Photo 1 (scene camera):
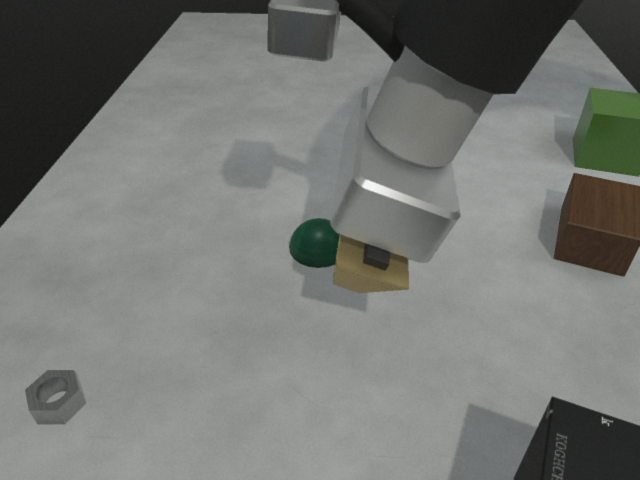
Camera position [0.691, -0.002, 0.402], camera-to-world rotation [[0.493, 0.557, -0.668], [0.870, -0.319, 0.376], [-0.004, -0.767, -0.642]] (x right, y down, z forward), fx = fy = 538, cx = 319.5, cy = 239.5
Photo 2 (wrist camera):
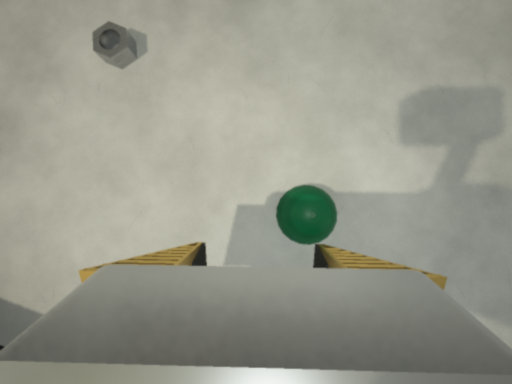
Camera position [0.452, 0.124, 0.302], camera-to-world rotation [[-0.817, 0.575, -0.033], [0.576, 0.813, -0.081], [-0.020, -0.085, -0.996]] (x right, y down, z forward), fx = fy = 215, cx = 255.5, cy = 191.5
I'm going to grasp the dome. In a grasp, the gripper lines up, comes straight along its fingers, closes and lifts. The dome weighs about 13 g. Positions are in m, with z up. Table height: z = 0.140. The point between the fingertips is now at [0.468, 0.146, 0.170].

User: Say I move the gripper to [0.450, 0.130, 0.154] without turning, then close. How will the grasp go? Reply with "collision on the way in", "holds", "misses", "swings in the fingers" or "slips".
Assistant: collision on the way in
